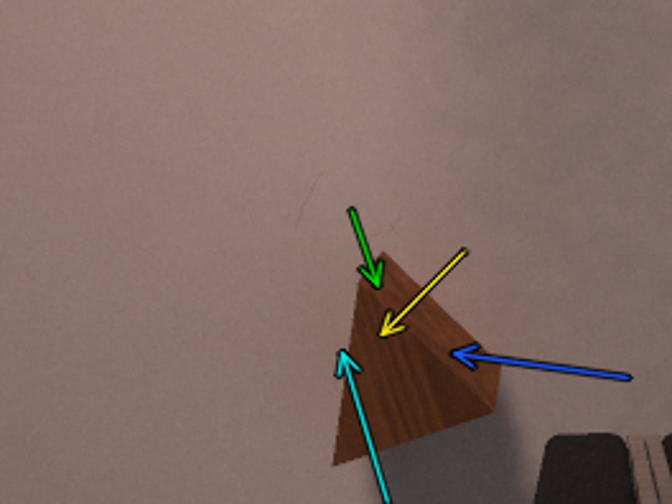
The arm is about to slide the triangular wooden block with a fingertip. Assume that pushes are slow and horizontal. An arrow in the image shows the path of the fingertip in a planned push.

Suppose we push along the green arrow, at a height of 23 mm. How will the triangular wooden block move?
It slides along with almost no turn.
